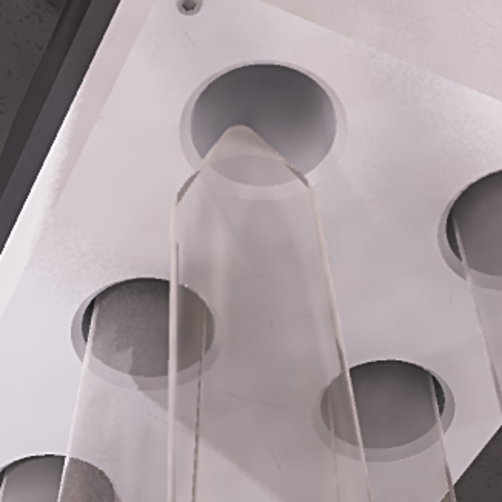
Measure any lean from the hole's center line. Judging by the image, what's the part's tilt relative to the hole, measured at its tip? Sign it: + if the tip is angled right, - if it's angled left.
-4°
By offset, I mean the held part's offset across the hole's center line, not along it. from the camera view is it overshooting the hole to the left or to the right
to the left
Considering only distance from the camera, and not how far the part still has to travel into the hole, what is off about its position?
It is too close to the camera
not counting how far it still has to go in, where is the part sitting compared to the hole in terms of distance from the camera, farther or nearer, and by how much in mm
nearer, 3.9 mm
